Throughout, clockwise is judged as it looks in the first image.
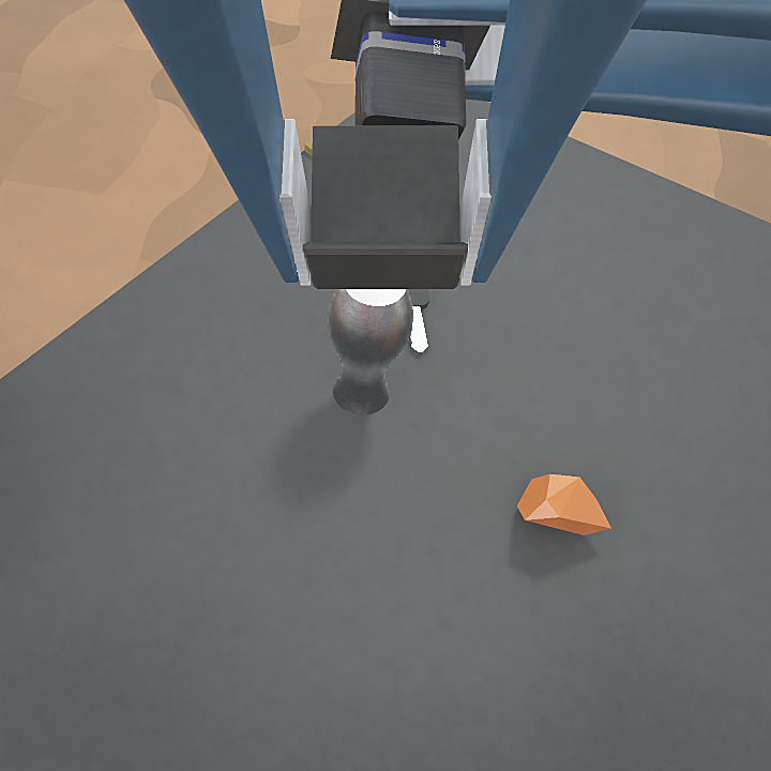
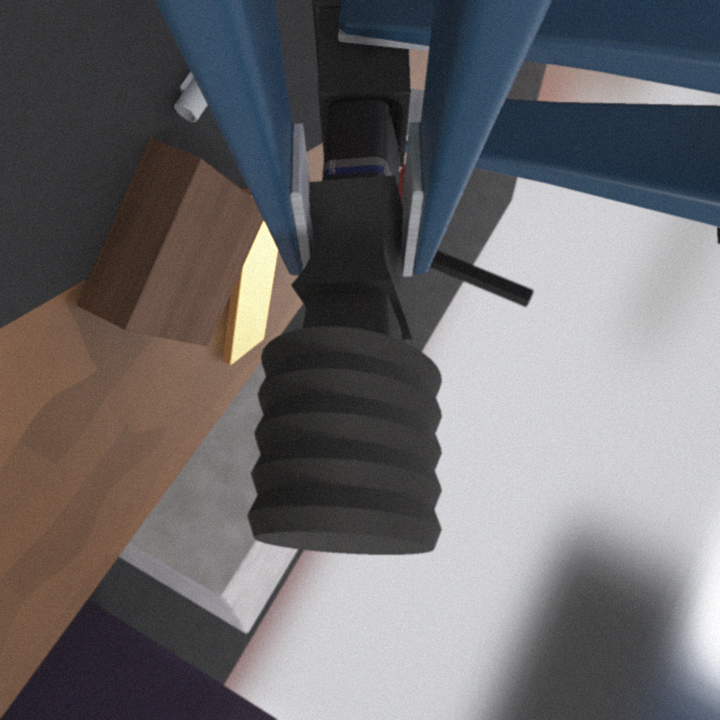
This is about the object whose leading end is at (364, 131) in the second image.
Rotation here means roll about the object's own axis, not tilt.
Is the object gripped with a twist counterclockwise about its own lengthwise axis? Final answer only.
no

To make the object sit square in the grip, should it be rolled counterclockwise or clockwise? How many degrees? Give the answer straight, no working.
counterclockwise, 11°
